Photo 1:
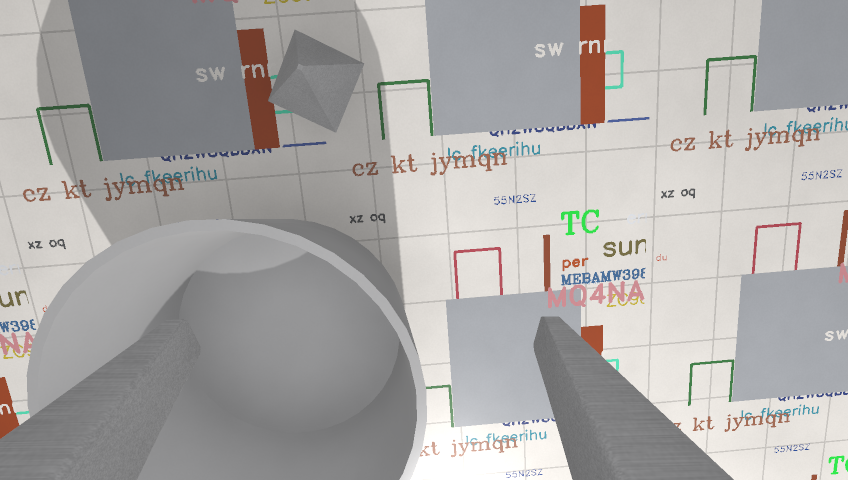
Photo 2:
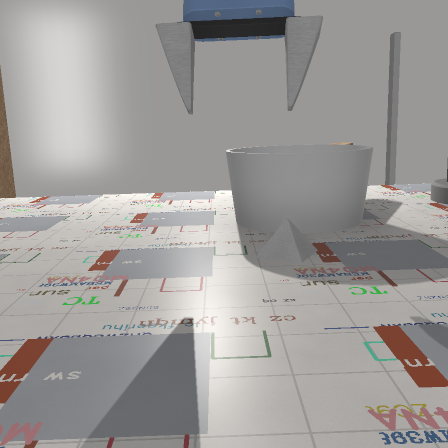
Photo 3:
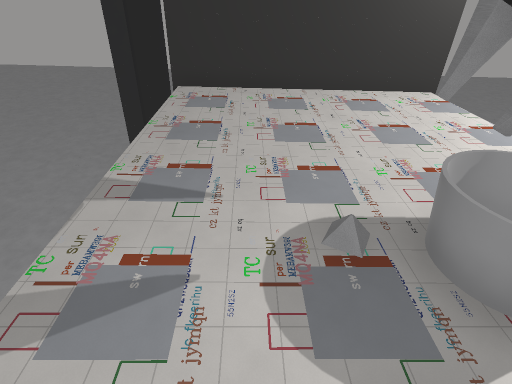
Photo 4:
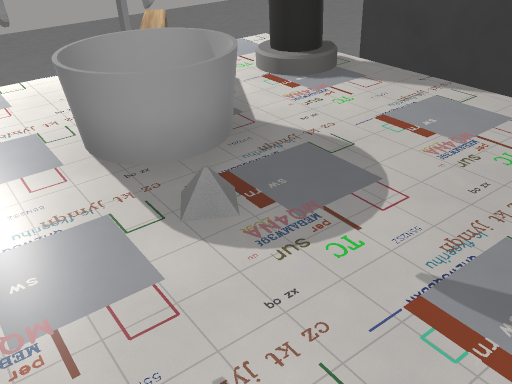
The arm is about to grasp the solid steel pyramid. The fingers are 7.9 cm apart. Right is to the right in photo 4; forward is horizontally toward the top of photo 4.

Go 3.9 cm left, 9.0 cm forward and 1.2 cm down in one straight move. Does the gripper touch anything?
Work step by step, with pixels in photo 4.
Path of the gripper's tip: [82, 14] to [71, 10]
Height above the table: 10.2 cm to 8.9 cm
Nothing is in the way.
Answer: No
